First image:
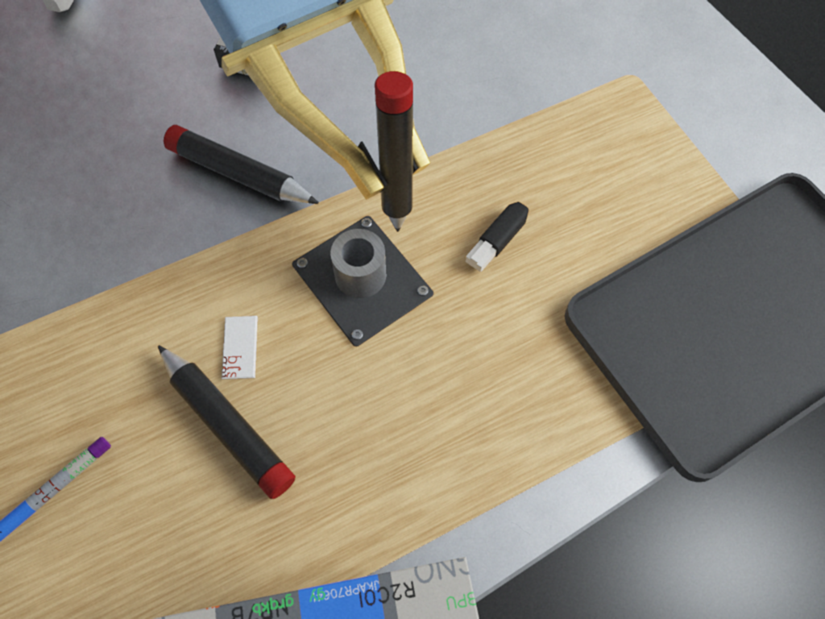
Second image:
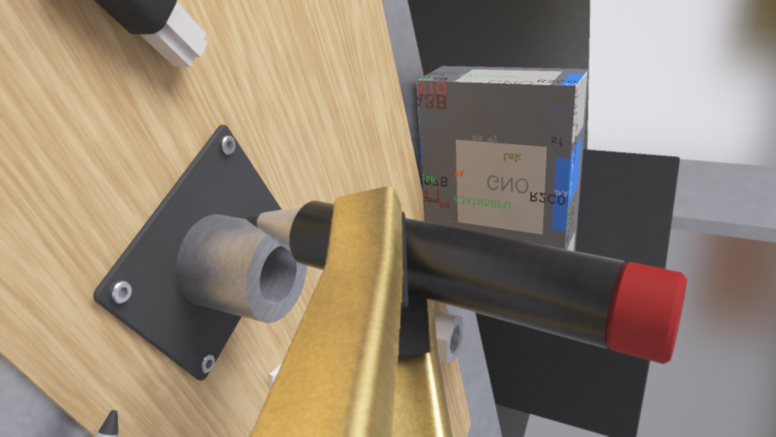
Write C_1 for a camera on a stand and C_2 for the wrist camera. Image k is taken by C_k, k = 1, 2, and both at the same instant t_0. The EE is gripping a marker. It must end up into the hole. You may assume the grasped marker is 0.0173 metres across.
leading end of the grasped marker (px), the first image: x=397, y=230
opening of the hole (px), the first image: x=357, y=252
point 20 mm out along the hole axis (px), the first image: x=355, y=234
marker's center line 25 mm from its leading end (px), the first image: x=397, y=203
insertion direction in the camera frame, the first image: [-0.01, 0.42, 0.91]
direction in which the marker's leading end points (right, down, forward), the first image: [0.00, 0.50, 0.87]
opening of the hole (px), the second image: x=279, y=274
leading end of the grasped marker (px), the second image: x=248, y=218
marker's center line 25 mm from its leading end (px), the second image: x=317, y=234
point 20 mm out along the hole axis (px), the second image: x=332, y=286
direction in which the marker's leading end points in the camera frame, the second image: [-0.85, -0.17, 0.50]
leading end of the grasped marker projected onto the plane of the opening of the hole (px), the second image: x=245, y=217
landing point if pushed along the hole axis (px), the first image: x=397, y=231

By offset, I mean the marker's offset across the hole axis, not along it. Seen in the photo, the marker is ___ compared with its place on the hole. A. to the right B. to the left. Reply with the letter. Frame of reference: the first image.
A

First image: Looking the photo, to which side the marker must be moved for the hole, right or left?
Left

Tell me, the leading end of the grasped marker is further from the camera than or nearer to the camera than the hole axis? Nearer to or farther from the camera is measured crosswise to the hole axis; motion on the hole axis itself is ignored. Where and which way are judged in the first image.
further

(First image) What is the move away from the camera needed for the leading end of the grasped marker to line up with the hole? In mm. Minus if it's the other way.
-12

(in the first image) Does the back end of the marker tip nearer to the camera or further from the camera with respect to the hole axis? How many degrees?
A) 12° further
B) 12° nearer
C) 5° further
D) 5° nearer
C

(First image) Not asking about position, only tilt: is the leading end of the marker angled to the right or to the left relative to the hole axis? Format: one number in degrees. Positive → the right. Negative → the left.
0

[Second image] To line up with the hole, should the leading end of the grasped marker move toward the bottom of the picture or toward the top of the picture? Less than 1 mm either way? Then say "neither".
down

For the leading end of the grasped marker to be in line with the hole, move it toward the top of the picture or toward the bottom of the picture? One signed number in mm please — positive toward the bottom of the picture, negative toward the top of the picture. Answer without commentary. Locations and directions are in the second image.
15
